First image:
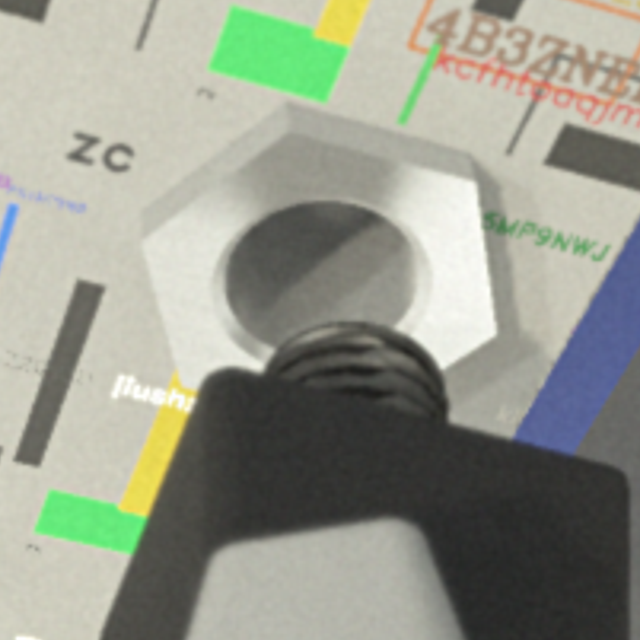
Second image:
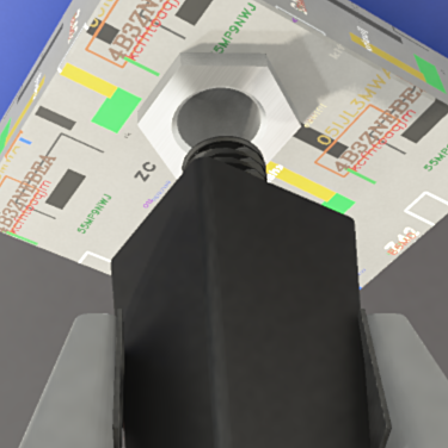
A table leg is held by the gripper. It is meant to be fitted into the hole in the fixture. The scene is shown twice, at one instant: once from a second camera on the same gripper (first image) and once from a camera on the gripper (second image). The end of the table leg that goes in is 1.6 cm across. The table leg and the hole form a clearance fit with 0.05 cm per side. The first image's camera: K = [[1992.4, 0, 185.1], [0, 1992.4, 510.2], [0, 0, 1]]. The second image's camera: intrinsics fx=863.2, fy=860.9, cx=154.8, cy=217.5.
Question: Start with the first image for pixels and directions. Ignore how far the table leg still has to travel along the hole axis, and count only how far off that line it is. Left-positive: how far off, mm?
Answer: -2 mm
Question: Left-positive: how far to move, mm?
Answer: 2 mm
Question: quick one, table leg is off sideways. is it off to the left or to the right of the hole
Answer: to the right
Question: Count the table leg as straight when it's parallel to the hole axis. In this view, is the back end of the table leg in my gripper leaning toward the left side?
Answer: Yes
